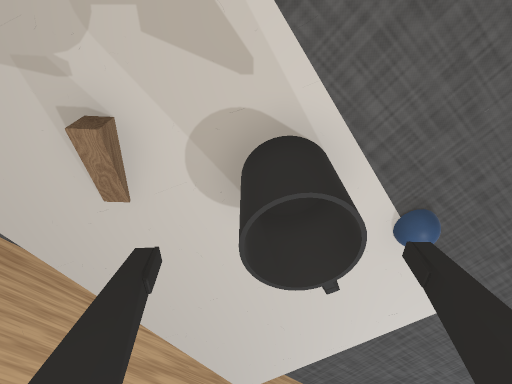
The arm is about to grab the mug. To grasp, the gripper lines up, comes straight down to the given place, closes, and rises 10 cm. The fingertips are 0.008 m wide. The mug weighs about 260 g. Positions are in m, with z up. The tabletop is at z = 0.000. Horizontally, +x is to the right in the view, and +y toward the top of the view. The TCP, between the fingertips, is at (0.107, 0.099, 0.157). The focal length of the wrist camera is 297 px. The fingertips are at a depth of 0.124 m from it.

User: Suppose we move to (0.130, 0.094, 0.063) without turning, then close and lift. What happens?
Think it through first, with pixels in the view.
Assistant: Open fingertips: (229, 163) and (374, 161)
Their height above the table: 0.063 m
Way in: clear.
The fingers overlap it by 0.034 m from their tips.
They meet a corner or a slope.
That's too steep for friction to hold.
Answer: It slips out as the fingers close.

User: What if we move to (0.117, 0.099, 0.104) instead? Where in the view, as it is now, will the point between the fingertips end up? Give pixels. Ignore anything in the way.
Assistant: (291, 186)

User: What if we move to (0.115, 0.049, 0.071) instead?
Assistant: (278, 221)

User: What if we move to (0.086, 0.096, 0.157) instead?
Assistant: (234, 256)

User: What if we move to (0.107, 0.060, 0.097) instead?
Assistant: (271, 232)

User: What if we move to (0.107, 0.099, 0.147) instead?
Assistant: (281, 235)

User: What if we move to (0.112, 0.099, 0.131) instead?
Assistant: (287, 213)

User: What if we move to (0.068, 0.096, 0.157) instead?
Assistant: (192, 257)

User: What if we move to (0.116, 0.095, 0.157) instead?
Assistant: (304, 257)
